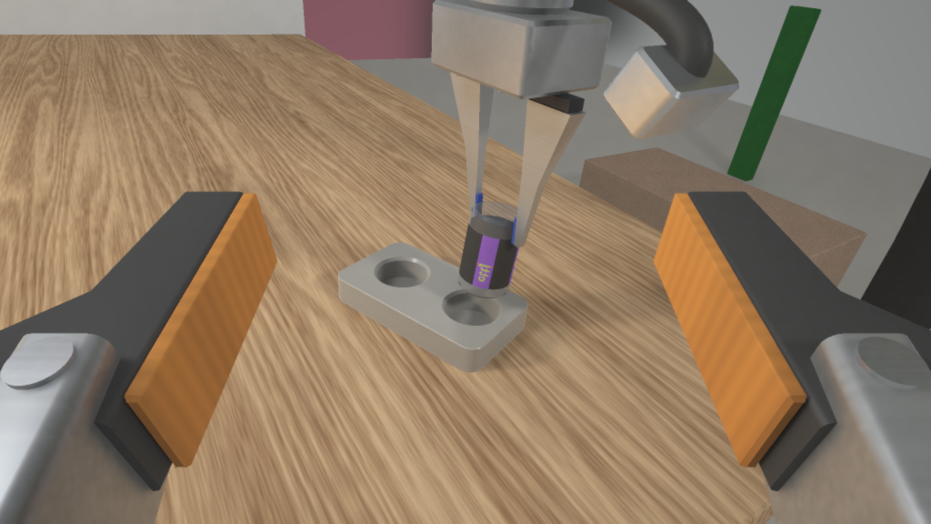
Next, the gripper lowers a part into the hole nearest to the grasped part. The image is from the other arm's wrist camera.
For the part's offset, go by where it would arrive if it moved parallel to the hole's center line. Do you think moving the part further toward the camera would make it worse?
No

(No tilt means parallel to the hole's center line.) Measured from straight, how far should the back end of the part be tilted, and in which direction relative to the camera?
4°, toward the camera

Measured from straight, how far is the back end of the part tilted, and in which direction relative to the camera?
4°, away from the camera

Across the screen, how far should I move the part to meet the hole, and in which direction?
5.0 mm to the left

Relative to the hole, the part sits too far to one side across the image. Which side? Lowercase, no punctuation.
right

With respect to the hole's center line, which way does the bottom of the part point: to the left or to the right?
left

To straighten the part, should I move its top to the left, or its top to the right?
Top to the left
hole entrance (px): (472, 306)
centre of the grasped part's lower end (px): (482, 285)
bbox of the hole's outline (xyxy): [445, 290, 499, 323]
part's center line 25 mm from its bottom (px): (490, 251)
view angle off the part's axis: 60°
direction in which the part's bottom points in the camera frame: [-0.17, 0.87, 0.47]
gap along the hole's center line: 10.1 mm
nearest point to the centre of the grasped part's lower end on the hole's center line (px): (473, 293)
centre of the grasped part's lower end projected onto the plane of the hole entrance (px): (481, 298)
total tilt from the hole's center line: 6°
